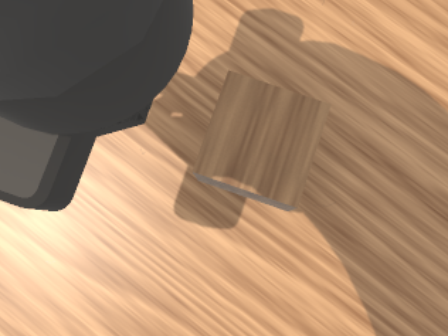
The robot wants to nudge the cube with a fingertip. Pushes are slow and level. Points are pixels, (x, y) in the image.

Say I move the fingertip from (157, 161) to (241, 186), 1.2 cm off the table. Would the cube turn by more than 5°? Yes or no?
Yes
